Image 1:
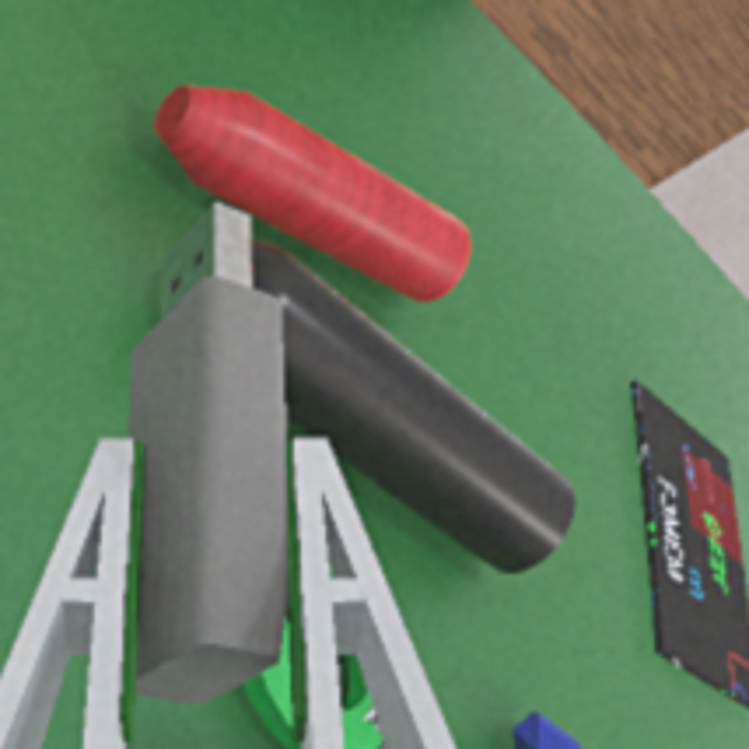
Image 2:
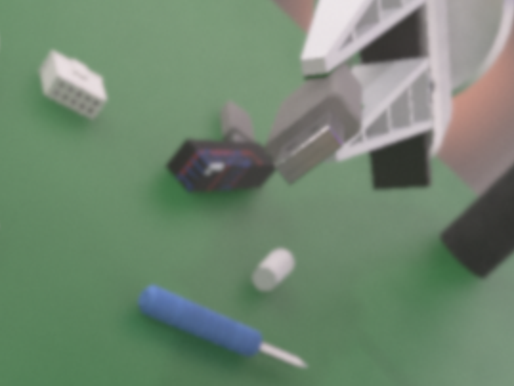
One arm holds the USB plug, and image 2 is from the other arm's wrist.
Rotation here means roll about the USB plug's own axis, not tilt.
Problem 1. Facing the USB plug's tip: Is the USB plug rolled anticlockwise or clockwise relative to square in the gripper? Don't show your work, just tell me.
Anticlockwise
